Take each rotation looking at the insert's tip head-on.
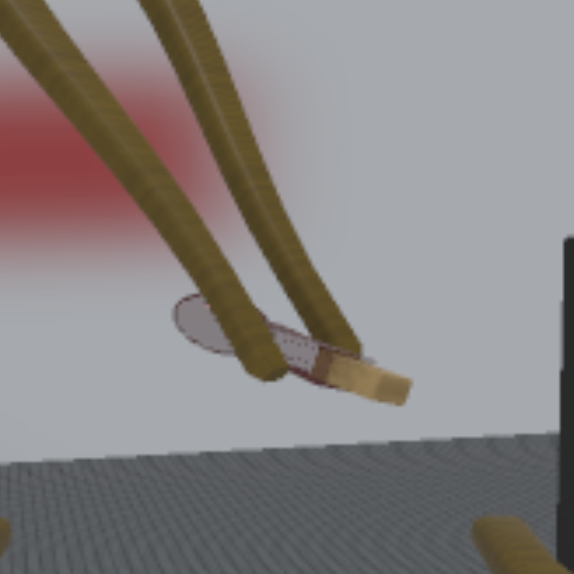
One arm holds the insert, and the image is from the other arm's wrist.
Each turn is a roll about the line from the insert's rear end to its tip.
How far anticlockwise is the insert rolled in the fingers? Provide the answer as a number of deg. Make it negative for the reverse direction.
-14
